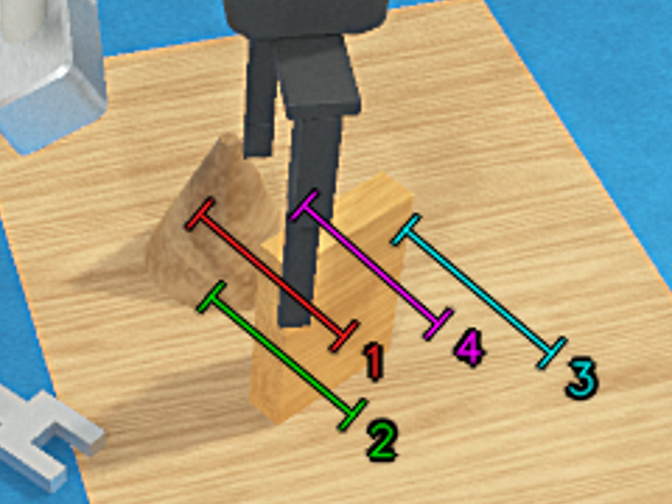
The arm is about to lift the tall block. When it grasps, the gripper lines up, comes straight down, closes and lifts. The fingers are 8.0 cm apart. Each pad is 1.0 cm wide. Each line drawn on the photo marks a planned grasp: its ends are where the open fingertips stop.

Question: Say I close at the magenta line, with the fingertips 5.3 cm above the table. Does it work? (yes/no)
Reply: yes
